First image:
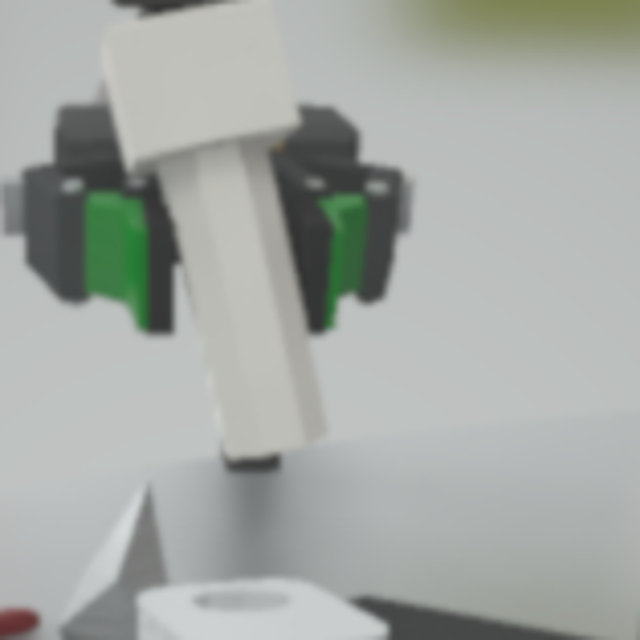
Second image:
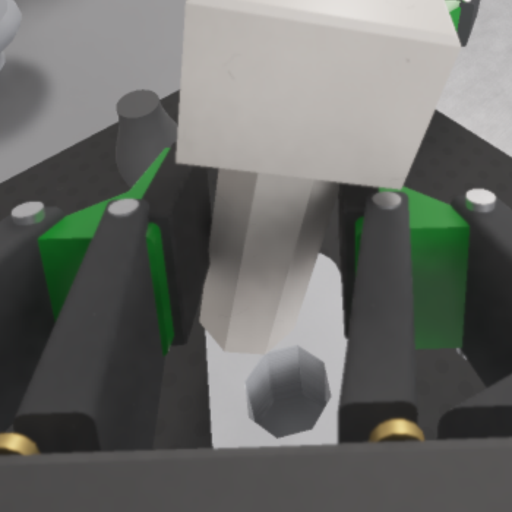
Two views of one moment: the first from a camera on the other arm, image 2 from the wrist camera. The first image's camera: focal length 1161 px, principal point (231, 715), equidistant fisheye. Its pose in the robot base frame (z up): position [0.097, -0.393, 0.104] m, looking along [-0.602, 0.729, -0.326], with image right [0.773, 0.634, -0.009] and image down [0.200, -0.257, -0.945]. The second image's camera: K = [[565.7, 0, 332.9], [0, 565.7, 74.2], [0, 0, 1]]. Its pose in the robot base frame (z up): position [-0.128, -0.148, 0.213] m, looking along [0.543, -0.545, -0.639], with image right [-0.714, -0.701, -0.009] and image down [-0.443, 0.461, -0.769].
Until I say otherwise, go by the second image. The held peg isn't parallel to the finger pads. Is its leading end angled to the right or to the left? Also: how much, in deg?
12.5° left

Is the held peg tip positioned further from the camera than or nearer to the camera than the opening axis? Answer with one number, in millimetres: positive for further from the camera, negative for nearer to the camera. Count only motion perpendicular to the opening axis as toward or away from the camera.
+6.5

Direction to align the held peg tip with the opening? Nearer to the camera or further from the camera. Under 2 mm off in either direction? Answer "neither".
Nearer

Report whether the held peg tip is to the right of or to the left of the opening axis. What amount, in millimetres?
6.2 mm left

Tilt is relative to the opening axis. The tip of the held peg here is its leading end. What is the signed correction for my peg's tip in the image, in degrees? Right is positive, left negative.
12.6°

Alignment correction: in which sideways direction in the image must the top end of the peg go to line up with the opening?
Left
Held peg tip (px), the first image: (276, 443)
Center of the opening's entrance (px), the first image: (241, 599)
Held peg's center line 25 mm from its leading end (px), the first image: (252, 336)
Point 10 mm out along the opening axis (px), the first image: (241, 558)
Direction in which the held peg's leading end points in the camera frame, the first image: [0.22, 0.90, 0.37]
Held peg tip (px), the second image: (249, 307)
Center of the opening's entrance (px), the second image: (287, 388)
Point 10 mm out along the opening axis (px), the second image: (285, 373)
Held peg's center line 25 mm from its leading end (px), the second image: (262, 247)
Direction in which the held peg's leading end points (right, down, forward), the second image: [-0.21, 0.78, 0.60]
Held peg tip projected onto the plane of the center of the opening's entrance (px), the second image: (262, 371)
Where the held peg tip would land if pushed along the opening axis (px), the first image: (276, 603)

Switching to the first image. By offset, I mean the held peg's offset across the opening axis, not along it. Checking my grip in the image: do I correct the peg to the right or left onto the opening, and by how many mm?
Left, 8.1 mm

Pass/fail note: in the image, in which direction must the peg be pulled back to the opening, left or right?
Left
